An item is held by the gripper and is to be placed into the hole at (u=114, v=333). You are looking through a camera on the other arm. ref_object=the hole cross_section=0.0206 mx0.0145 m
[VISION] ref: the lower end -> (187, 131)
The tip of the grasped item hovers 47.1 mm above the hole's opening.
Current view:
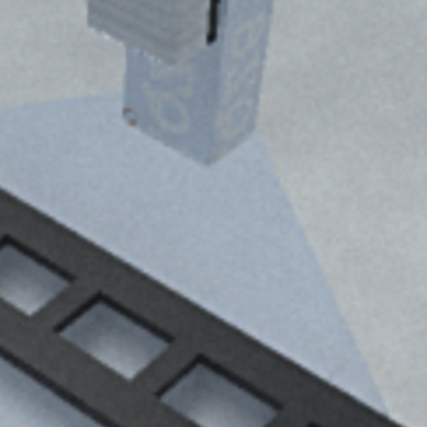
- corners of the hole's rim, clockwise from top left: (51, 329), (99, 290), (177, 338), (129, 379)
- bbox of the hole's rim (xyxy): [51, 290, 177, 379]
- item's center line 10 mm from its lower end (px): (192, 79)
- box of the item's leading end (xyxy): [129, 97, 246, 168]
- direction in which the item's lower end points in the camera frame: [-0.02, 0.61, 0.79]
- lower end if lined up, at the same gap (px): (114, 135)
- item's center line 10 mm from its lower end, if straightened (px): (190, 79)
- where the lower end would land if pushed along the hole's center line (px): (175, 330)
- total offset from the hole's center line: 12 mm
